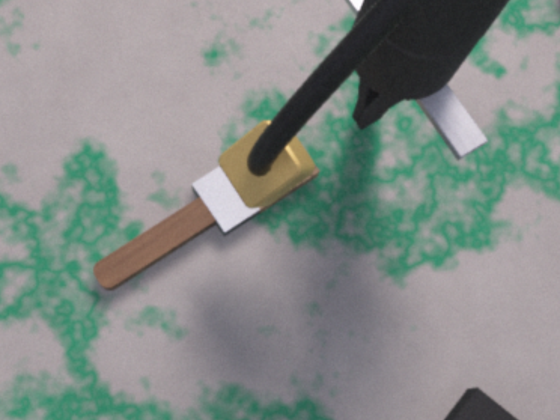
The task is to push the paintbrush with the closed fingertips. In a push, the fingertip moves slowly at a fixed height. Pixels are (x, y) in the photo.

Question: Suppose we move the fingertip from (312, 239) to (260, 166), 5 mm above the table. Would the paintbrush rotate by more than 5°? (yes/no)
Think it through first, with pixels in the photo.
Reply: In the photo, it goes mostly up.
The center of mass is at (214, 206).
The push's line passes right of the center of mass.
Pushing up, right of the center of mass, turns it counterclockwise.
Answer: yes
